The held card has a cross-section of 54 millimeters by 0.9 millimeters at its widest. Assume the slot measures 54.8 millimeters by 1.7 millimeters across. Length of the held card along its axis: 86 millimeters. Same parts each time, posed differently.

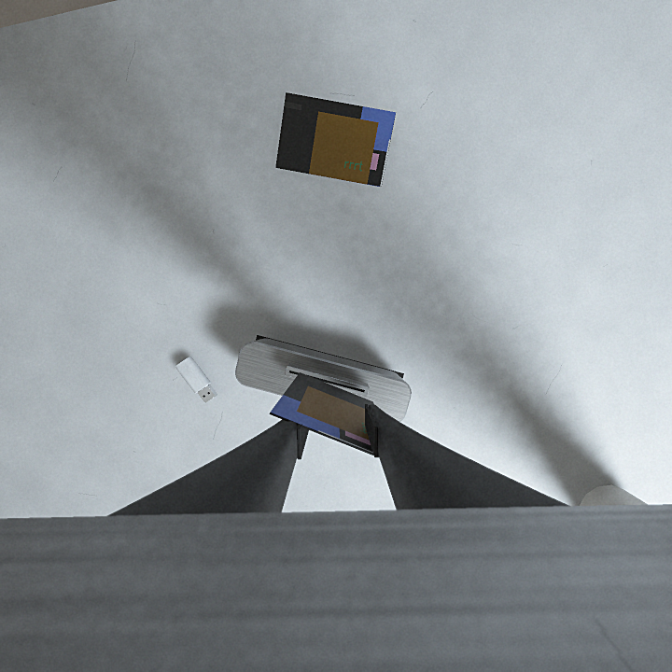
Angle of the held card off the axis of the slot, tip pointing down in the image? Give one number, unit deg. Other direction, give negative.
0
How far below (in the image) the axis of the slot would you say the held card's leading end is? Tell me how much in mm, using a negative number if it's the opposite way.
3
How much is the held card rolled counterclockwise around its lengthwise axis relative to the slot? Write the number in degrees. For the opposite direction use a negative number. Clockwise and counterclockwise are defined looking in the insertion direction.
-7
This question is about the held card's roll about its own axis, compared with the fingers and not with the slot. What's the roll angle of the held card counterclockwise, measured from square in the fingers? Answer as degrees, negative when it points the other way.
-23
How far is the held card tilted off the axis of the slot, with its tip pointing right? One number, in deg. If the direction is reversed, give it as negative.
0

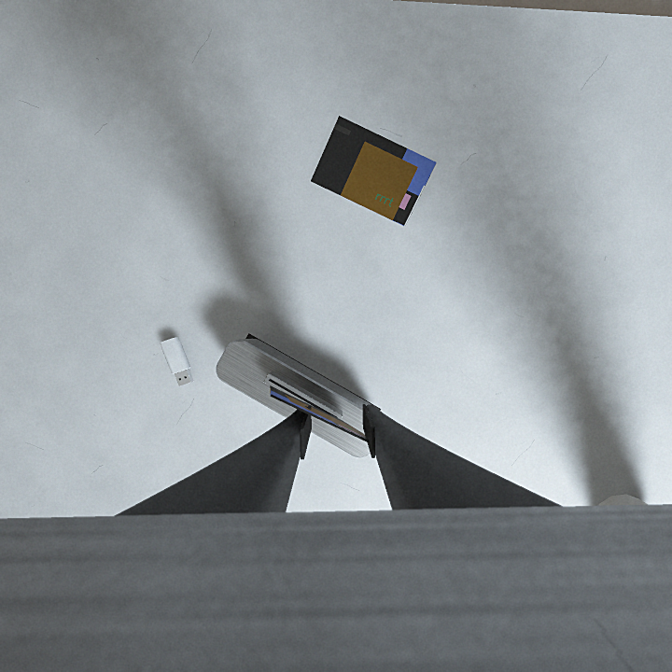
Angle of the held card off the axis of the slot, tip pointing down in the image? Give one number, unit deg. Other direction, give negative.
8
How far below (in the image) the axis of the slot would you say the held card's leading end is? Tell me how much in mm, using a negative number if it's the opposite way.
2
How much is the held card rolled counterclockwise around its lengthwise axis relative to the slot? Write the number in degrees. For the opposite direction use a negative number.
3
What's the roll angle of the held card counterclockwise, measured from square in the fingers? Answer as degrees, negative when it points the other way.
-27
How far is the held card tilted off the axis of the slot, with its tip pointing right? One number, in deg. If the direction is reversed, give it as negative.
-13
